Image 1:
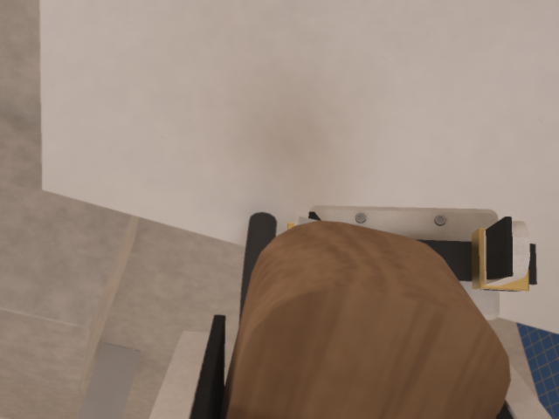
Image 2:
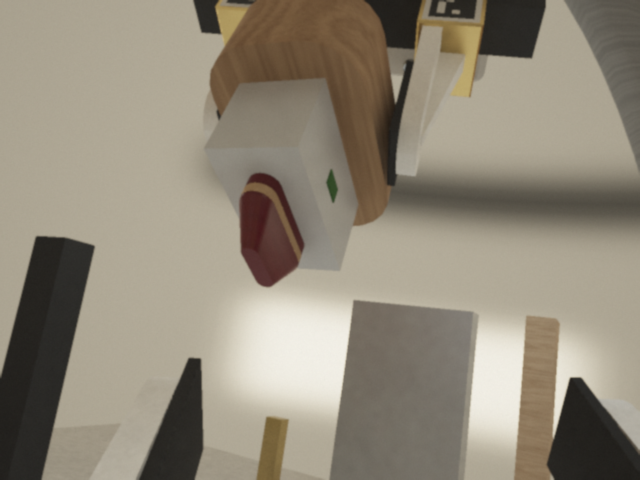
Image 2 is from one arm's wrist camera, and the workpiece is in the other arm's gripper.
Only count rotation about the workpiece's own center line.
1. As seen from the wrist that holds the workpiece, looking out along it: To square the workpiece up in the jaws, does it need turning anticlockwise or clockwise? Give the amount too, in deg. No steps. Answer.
anticlockwise, 10 degrees

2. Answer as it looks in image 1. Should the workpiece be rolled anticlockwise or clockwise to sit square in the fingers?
anticlockwise

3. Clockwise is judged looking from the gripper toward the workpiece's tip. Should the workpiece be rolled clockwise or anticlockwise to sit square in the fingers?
anticlockwise
